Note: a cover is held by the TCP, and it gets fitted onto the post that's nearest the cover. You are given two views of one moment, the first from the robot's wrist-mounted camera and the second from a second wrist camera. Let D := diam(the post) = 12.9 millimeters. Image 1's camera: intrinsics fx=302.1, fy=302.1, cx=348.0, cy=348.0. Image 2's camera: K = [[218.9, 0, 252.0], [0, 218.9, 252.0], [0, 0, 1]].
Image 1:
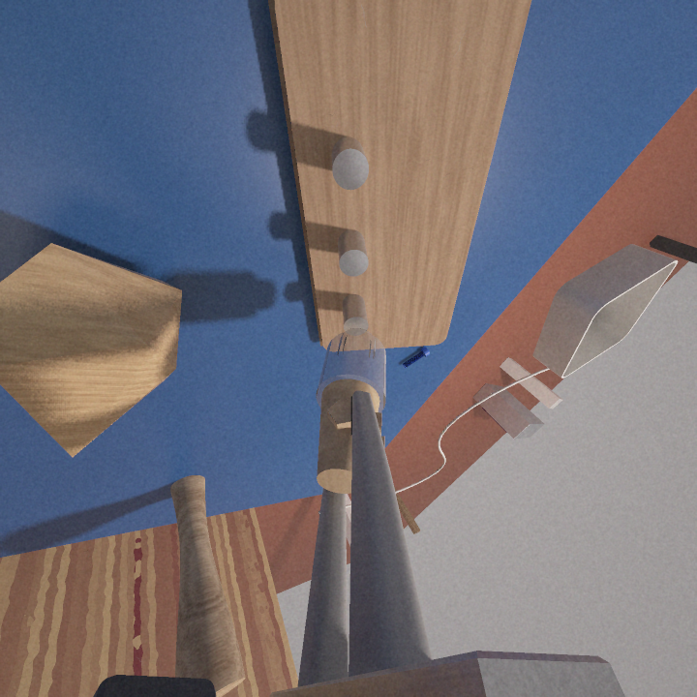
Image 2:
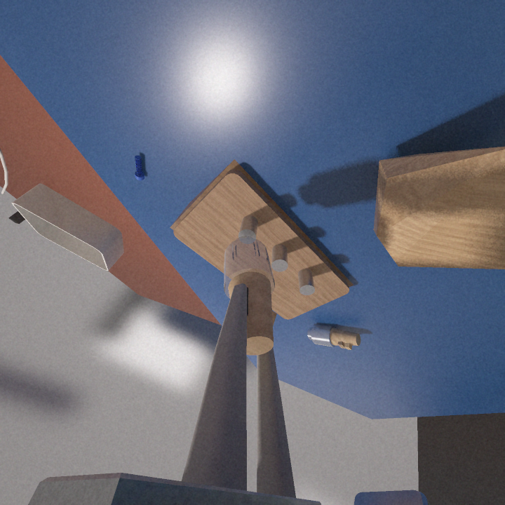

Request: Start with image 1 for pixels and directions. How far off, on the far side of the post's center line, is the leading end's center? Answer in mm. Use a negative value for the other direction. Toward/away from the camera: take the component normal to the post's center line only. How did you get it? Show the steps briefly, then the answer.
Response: Image 1: leading end at (357, 342), post at (355, 326)
Image 2: leading end at (245, 246), post at (247, 236)
Let g be the gap along the axis, d the offset away from image 1's camera, and s the offset to the right in image 1
s ≈ 0.0 mm
In image 1 it looks 7.9 mm out along the axis: 0.65 g + 0.76 d = 7.9
In image 2 it looks 6.9 mm out along the axis: 0.57 g - 0.44 d + 0.69 s = 6.9
Solving: g = 12.1 mm, d = 0.0 mm
=> 0.0

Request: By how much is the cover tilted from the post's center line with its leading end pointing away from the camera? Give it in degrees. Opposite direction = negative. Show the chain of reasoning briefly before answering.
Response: If it were straight, the cover would be seen about 44° from end-on
It's seen about 37° from end-on
Its tail end leans 44 - 37 = 7° nearer to the camera, so its leading end points further from the camera
=> 7

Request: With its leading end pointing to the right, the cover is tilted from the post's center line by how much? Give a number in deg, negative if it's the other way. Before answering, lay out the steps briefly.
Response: Leading end at (357, 342)
50 mm back along its center line: (347, 425)
If it were straight, that would be at (367, 433)
The difference has a component of 18.7 px to the left
At about 2.7 px/mm, that's 18.7 / 2.7 = 6.9 mm
Its tail end leans asin(6.9 / 50) = 8° that way, so its leading end points to the right
=> 8
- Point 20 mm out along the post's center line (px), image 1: (358, 353)
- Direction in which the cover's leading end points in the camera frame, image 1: [0.10, -0.62, 0.78]
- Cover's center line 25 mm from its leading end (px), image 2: (247, 271)
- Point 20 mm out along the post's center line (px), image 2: (243, 254)
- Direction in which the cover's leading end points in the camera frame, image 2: [-0.09, -0.60, 0.79]
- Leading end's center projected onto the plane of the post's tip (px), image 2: (247, 236)
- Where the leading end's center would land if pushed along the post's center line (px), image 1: (356, 326)

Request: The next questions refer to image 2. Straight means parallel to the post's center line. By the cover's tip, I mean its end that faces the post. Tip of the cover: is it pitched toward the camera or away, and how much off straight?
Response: Away, 3°

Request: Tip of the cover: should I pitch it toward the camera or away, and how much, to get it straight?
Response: Toward, 3°

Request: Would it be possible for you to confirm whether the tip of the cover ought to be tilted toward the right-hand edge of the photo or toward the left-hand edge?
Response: It ought to be tilted toward the right-hand edge.
